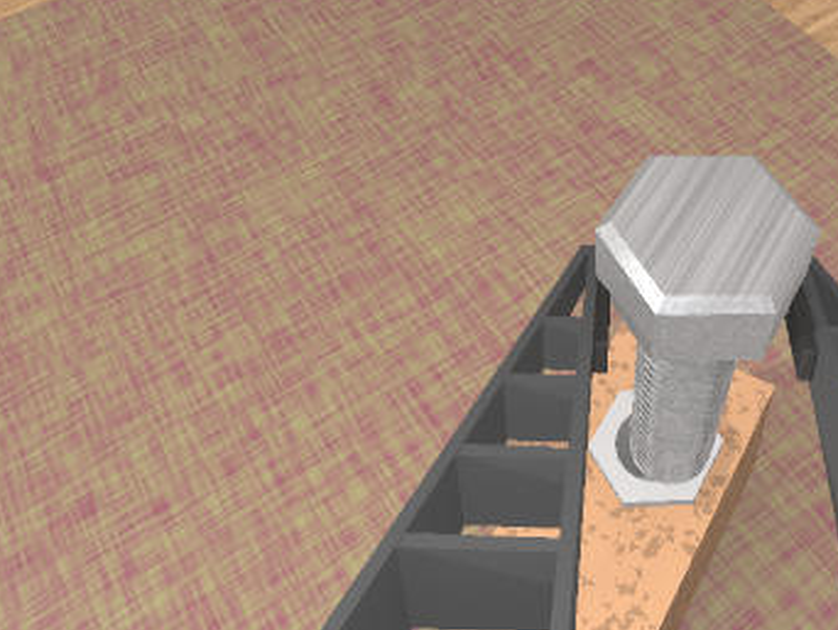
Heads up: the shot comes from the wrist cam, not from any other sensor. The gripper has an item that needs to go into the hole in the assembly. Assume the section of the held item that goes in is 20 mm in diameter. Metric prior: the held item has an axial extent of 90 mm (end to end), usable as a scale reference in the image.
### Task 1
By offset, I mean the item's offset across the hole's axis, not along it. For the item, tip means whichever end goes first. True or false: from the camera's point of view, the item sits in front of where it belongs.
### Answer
True

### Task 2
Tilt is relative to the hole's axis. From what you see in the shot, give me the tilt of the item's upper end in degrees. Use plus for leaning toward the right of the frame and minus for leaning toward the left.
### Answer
3.2°

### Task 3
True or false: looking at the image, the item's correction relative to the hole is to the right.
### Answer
False
